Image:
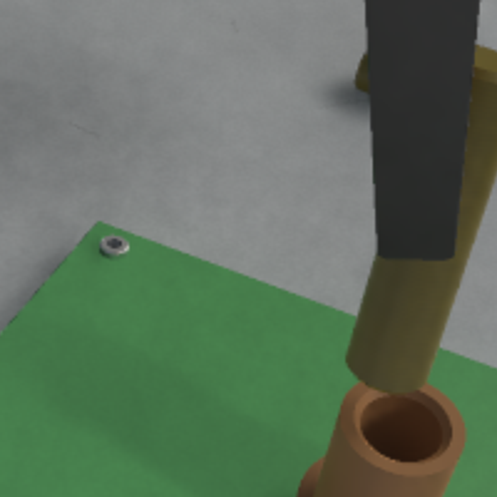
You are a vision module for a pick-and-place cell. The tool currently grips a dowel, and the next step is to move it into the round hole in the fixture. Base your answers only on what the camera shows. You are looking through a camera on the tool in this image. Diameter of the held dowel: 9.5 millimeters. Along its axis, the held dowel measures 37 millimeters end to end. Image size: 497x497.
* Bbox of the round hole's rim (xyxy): [361, 390, 444, 457]
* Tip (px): (385, 372)
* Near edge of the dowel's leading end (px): (377, 390)
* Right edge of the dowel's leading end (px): (419, 383)
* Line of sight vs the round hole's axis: 43 deg
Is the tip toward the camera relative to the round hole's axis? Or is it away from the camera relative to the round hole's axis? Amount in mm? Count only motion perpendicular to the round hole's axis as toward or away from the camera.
Away, 1 mm
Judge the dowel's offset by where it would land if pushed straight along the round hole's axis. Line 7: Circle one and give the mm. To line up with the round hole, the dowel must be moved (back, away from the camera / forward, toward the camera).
Forward, toward the camera, 1 mm
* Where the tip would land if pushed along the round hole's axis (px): (373, 405)
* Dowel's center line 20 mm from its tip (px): (435, 214)
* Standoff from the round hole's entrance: 6 mm
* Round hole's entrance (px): (403, 423)
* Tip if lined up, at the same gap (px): (415, 390)
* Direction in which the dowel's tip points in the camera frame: [-0.27, 0.85, 0.45]
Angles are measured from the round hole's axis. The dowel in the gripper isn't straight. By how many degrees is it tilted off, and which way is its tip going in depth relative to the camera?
13°, tip toward the camera
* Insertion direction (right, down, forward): [-0.24, 0.74, 0.63]
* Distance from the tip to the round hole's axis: 4 mm
